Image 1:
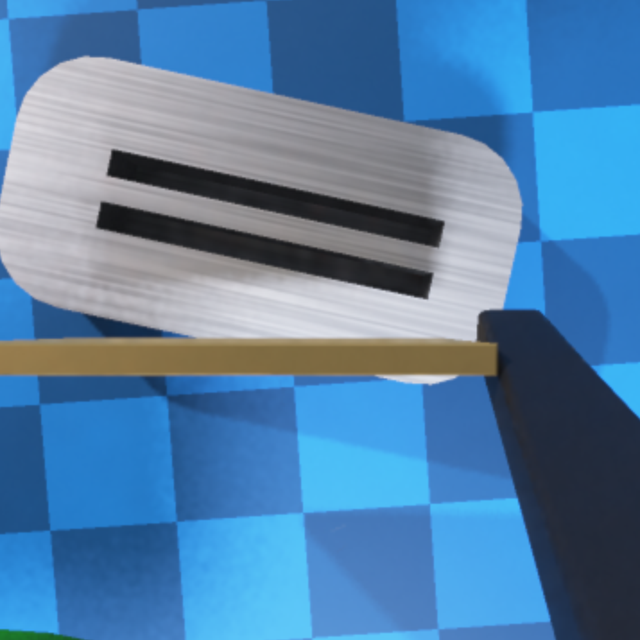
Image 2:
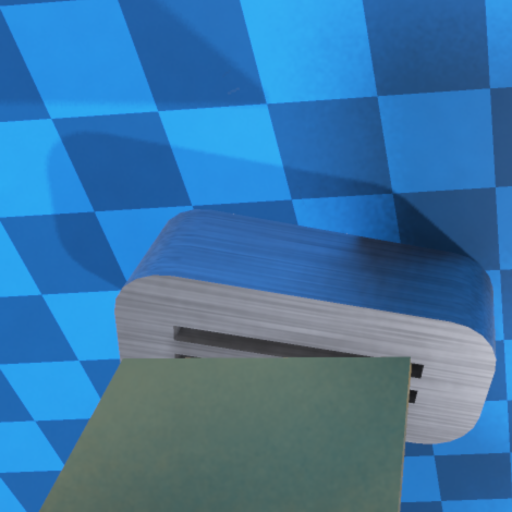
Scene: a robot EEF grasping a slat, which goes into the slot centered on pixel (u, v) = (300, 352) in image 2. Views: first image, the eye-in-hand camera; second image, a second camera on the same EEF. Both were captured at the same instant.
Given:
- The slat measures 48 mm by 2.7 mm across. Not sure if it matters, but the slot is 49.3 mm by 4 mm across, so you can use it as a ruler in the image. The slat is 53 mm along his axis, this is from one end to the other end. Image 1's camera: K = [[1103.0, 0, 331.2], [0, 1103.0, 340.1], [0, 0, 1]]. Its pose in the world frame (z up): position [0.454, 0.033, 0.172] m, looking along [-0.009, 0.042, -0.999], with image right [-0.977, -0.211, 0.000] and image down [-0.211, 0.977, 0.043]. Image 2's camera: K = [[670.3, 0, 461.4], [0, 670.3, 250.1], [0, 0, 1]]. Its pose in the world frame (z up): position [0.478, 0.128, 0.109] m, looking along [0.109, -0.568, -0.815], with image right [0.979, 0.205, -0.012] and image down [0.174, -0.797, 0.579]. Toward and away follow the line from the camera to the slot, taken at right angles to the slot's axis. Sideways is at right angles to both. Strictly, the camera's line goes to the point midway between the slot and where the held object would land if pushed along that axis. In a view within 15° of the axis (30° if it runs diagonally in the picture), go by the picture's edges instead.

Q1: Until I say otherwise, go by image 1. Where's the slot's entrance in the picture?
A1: (264, 250)

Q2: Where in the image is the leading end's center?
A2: (258, 348)

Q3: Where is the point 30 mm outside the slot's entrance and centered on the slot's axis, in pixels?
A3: (249, 240)

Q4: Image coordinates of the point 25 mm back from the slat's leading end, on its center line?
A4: (240, 352)

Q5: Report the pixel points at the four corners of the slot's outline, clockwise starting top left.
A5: (101, 200), (433, 273), (427, 300), (95, 228)

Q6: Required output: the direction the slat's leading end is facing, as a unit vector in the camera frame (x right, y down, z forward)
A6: [0.01, -0.01, 1.00]

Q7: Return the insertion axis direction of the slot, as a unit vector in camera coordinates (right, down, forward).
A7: [0.00, -0.04, 1.00]

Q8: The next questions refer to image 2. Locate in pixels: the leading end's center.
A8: (268, 362)

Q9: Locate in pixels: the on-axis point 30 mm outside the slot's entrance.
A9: (262, 482)

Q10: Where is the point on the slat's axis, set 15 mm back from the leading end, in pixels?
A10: (245, 435)

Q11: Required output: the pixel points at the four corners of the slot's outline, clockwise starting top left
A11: (173, 325), (424, 364), (420, 378), (174, 340)

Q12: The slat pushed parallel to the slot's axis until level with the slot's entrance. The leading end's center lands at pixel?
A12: (289, 300)

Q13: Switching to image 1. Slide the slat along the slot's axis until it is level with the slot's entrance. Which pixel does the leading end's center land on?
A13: (265, 342)

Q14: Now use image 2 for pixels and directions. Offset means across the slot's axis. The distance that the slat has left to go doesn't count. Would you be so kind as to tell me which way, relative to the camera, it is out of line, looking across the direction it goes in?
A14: Toward the camera

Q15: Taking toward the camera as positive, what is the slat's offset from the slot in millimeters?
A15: 12 mm

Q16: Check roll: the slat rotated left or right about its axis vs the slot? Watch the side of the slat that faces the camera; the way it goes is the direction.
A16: left

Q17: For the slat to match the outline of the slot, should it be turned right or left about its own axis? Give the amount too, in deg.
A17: 12 deg right

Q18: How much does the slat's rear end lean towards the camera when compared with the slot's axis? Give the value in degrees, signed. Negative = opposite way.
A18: -1

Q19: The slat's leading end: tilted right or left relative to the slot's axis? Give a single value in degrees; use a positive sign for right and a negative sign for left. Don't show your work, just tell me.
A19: -1

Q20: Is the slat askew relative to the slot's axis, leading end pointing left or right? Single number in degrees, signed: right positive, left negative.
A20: -1

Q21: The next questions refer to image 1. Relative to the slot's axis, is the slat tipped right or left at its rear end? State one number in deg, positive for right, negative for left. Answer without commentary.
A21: -1

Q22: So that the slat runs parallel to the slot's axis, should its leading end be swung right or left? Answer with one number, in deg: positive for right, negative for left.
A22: -1
